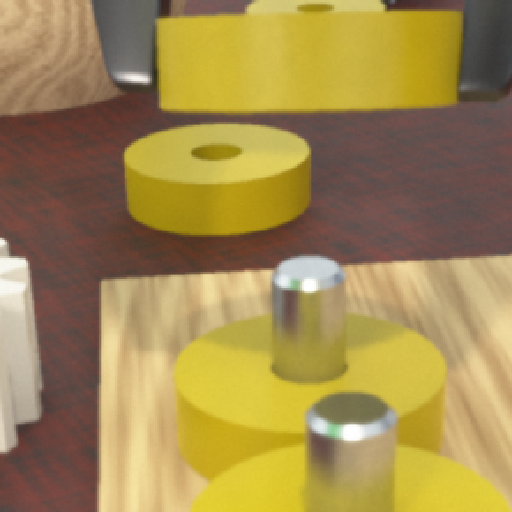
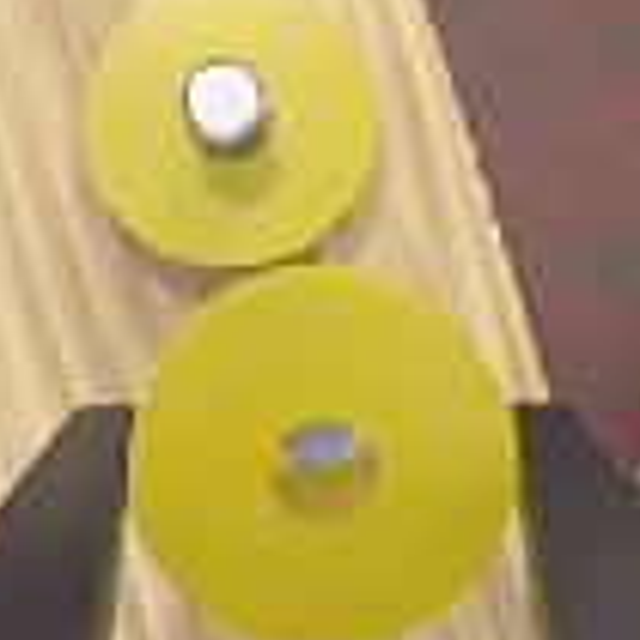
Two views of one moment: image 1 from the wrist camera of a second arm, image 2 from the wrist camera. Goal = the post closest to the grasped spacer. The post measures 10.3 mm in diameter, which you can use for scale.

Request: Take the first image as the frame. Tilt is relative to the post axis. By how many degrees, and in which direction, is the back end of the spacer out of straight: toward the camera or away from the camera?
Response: 14°, away from the camera
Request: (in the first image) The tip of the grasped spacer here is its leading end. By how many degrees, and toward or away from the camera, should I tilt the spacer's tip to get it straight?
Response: 14 degrees, away from the camera.
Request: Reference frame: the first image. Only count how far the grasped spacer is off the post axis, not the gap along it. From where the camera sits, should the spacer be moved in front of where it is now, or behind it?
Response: in front
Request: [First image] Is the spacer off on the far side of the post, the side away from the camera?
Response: Yes
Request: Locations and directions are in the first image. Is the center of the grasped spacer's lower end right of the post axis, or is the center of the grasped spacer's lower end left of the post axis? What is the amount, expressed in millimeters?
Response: 0 mm
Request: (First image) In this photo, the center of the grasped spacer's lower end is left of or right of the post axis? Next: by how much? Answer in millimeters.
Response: 0 mm
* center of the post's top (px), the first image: [308, 268]
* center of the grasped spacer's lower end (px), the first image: [309, 106]
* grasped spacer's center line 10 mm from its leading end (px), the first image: [308, 23]
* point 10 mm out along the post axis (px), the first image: [307, 196]
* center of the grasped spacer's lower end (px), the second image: [319, 443]
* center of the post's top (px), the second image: [319, 423]
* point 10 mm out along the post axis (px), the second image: [319, 424]
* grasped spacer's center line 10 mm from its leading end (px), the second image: [323, 469]
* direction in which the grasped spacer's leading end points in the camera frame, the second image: [0.00, -0.06, 1.00]
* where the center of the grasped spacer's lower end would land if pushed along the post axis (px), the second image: [319, 439]
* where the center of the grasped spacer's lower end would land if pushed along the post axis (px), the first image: [310, 262]
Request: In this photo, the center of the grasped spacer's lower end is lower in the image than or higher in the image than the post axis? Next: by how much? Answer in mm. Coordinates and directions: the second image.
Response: lower, 2 mm
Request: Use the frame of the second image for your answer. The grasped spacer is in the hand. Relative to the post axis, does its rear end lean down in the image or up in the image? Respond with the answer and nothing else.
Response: down
